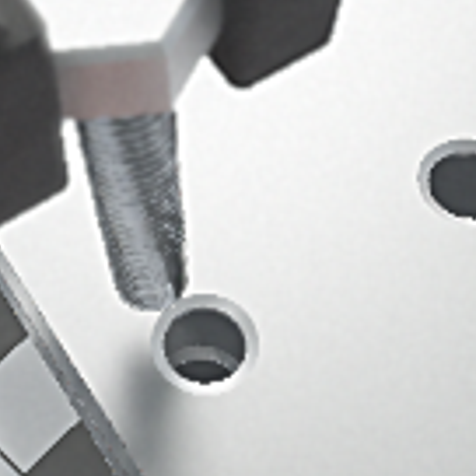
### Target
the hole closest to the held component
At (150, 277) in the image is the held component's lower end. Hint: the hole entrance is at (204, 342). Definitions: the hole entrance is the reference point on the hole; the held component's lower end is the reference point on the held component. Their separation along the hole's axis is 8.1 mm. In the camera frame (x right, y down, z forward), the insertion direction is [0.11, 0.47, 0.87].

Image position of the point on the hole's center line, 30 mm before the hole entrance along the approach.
(210, 236)
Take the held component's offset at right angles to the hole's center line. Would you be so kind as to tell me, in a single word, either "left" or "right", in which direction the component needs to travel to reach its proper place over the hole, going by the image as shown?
right
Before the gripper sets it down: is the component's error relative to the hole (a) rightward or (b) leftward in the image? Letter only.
b
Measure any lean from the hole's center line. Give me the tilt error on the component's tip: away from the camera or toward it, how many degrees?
Away from the camera, 2°
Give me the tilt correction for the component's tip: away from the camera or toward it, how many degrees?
Toward the camera, 2°
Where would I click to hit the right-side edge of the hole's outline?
(246, 342)
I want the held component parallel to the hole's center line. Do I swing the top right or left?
Right
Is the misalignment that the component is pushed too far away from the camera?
Yes
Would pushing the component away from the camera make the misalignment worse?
Yes
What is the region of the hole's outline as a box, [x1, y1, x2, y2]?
[163, 304, 246, 382]
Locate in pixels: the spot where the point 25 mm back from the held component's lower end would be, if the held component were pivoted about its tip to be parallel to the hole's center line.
(144, 176)
